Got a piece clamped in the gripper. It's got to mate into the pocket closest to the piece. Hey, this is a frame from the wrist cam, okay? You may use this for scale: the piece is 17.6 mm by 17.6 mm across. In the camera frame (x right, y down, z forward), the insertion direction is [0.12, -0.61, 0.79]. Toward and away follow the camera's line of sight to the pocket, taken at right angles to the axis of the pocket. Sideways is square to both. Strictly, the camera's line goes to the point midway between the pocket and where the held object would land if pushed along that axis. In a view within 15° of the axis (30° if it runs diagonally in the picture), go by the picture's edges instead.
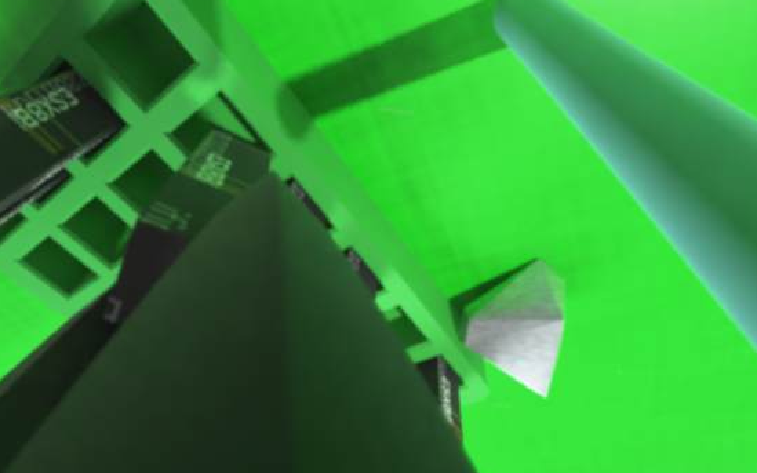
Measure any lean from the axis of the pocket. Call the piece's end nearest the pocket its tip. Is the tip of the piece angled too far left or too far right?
Too far left
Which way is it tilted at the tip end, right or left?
left
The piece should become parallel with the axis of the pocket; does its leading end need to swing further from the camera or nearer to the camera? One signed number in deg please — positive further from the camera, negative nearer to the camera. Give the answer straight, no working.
-18
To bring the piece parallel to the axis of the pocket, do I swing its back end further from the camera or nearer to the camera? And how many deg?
18° further
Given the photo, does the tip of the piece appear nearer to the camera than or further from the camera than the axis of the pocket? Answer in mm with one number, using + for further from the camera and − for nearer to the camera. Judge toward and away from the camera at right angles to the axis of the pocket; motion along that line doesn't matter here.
1.7
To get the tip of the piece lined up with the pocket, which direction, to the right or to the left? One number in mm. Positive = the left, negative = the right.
6.8
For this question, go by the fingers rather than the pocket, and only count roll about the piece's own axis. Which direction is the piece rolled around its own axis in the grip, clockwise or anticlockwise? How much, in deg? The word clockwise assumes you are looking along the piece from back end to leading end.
27° anticlockwise
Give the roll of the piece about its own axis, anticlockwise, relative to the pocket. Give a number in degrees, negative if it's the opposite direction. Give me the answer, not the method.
27
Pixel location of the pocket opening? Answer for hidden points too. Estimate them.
(220, 144)
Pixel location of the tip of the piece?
(231, 168)
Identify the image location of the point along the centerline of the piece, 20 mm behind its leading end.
(223, 188)
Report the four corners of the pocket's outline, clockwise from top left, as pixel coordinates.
(168, 133), (218, 91), (271, 154), (221, 189)
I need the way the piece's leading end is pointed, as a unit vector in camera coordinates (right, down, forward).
[-0.13, -0.44, 0.89]
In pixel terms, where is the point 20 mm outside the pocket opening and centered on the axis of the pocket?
(193, 175)
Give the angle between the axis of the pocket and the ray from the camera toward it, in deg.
32
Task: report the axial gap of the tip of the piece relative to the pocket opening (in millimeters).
3.7
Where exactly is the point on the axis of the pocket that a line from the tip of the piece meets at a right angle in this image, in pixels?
(215, 149)
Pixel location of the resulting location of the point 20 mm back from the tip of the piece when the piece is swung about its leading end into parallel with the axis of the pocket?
(206, 202)
